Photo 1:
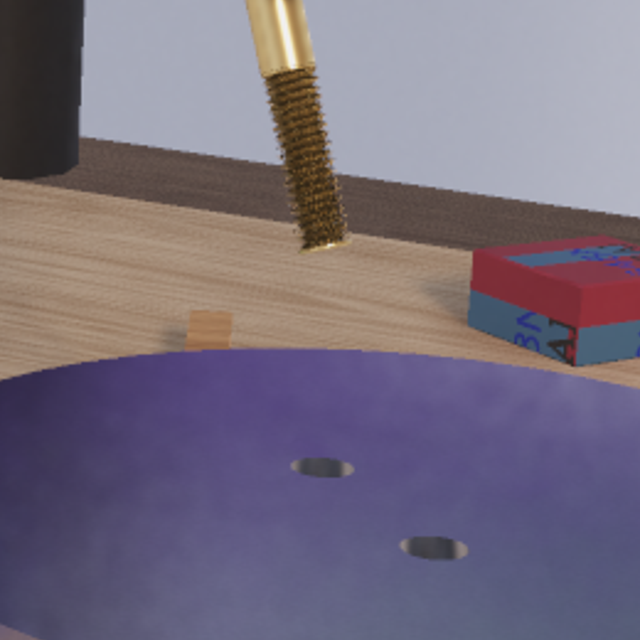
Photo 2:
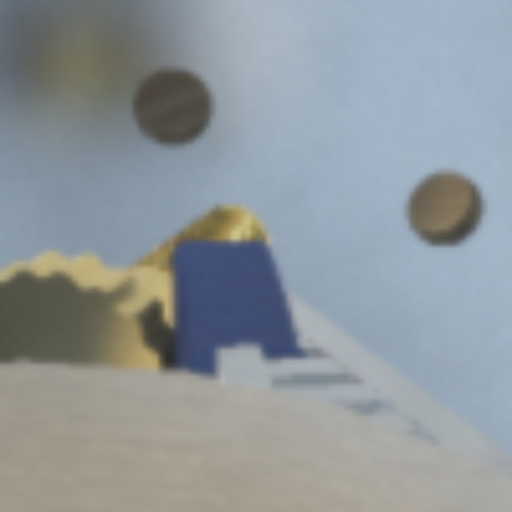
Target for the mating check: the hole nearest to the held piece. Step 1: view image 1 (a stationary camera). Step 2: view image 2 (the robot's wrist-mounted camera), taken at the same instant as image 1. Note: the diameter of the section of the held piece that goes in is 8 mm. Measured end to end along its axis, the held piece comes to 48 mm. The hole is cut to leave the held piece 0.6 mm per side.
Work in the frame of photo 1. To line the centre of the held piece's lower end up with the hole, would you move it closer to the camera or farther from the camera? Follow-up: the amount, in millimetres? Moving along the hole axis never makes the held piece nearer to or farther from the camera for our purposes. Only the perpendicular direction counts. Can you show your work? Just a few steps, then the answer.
Tip at (325, 249), hole at (322, 467)
Gap along the axis ≈ 34.2 mm
Pushed straight in, it lands at (309, 485)
Its miss has a component of 18.7 px closer to the camera
Scale that way ≈ 2.21 px/mm
Offset = 18.7 / 2.21 = 8.5 mm
Answer: farther, 8.5 mm

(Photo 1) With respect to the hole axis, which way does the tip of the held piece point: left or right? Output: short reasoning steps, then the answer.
Tip at (325, 249)
30 mm back along its center line: (281, 35)
If it were straight, that would be at (340, 31)
The difference has a component of 59.8 px left
At about 7.38 px/mm, that's 59.8 / 7.38 = 8.1 mm
Its tail end leans asin(8.1 / 30) = 16° that way, so its tip points right
Answer: right

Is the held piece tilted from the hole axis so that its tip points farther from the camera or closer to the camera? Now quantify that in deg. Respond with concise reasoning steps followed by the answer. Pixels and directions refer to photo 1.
If it were straight, the held piece would be seen about 77° from end-on
It's seen about 91° from end-on
Its tail end leans 91 - 77 = 14° farther from the camera, so its tip points closer to the camera
Answer: closer, 14 degrees
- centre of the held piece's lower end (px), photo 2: (232, 241)
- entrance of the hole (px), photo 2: (173, 107)
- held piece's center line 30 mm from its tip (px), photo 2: (127, 326)
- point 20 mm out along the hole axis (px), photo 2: (180, 141)
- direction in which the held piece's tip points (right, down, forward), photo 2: [0.36, -0.12, 0.93]
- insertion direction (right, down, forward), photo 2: [0.00, -0.12, 0.99]
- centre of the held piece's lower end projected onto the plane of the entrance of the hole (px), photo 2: (211, 169)

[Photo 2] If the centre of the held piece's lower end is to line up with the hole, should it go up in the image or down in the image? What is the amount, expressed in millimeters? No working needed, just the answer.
up, 7.4 mm

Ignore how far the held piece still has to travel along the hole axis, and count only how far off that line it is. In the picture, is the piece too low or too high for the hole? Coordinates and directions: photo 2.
It's too low in the picture.
